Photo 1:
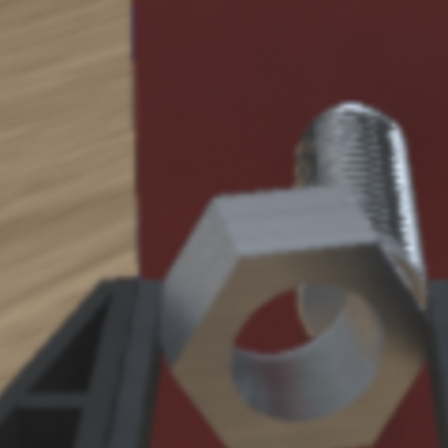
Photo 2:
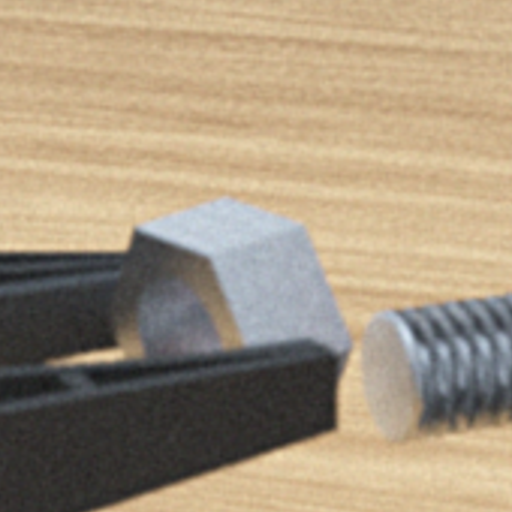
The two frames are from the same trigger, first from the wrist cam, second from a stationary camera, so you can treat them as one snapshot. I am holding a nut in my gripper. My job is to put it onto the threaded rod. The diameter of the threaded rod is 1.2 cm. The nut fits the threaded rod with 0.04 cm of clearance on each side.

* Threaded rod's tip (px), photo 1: [362, 301]
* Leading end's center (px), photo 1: [278, 289]
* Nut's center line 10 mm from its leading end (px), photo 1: [307, 352]
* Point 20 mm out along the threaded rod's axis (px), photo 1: [371, 414]
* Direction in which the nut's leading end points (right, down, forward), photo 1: [-0.24, -0.39, 0.89]
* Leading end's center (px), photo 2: [277, 314]
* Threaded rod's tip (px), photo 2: [386, 378]
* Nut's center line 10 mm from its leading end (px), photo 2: [183, 347]
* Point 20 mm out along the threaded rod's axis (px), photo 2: [169, 411]
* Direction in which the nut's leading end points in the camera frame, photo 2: [0.77, -0.28, 0.58]
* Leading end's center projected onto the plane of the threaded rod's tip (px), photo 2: [350, 304]
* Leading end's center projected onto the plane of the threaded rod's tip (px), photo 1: [279, 254]
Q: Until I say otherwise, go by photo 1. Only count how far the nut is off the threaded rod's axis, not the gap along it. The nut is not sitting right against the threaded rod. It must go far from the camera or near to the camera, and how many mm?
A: Far from the camera, by 4.7 mm.
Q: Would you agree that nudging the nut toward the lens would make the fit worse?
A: Yes
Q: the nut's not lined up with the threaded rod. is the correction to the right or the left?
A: to the right
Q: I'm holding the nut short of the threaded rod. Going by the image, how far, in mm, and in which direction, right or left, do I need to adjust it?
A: 7.3 mm, right
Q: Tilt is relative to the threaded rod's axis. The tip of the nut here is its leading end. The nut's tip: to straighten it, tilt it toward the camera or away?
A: Away, by 5.6°.
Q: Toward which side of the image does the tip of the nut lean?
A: Left
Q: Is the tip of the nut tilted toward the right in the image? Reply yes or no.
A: no
